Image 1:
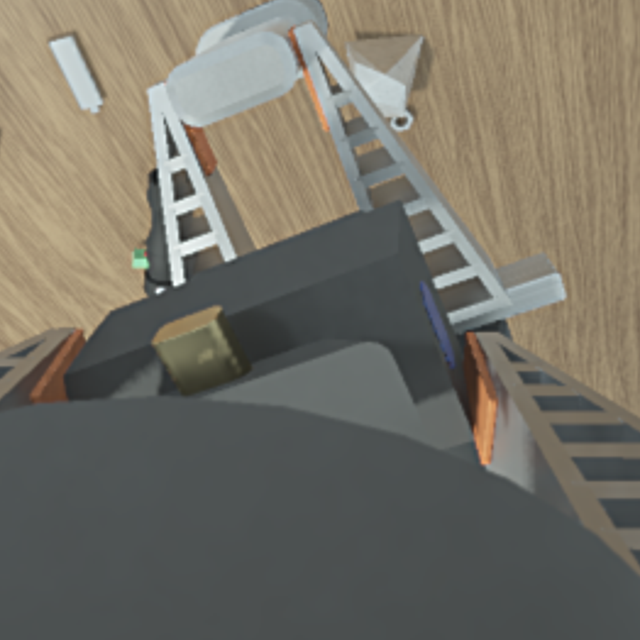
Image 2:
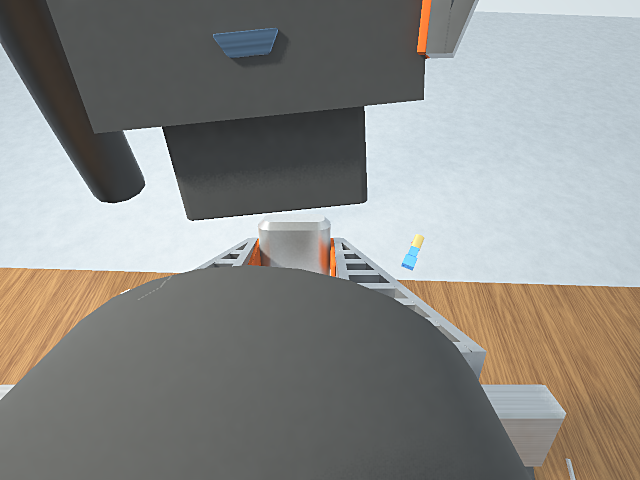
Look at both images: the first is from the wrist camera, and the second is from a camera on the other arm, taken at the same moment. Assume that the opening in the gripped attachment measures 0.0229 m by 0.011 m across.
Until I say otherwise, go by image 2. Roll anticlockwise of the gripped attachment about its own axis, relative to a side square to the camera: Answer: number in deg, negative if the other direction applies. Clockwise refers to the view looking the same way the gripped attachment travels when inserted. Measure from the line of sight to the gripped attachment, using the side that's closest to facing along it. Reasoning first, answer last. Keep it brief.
Across its leading end, its midline runs from [201, 204] to [360, 187]
Square to the camera, that would run from [199, 206] to [358, 185]
So it's rolled about 6° clockwise
So: -6

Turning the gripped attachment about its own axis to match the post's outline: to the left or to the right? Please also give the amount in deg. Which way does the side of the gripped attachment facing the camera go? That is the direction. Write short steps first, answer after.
Across its leading end, its midline runs from [201, 204] to [360, 187]
Matched to the post, that would run from [202, 202] to [360, 188]
So it's rolled about 3° to the right
So: 3° left

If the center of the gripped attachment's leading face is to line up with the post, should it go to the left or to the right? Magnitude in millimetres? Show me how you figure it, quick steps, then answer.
Leading end at [280, 195], post at [294, 217]
Gap along the axis ≈ 17.3 mm
Pushed straight on, it lands at [284, 273]
Its miss has a component of 11.4 px to the left
Scale that way ≈ 3.82 px/mm
Offset = 11.4 / 3.82 = 3.0 mm
So: 3.0 mm right

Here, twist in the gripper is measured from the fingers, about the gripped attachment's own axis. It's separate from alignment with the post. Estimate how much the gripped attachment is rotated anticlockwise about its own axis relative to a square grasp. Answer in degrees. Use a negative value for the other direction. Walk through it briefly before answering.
Across its leading end, its midline runs from [201, 204] to [360, 187]
Square in the fingers, that would run from [216, 194] to [358, 198]
So it's rolled about 24° anticlockwise
So: +24

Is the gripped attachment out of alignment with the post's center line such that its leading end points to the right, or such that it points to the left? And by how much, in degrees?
5° right

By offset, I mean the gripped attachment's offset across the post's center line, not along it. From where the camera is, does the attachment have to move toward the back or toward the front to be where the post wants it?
back
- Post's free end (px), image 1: [229, 81]
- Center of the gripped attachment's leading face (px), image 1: [300, 293]
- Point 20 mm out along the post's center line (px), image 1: [212, 99]
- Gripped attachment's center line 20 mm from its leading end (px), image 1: [281, 350]
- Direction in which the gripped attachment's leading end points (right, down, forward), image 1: [0.10, -0.45, 0.89]
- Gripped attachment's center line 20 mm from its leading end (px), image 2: [264, 82]
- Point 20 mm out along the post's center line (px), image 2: [292, 152]
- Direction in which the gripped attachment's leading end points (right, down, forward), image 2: [0.09, 0.91, 0.41]
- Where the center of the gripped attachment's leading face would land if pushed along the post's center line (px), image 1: [304, 258]
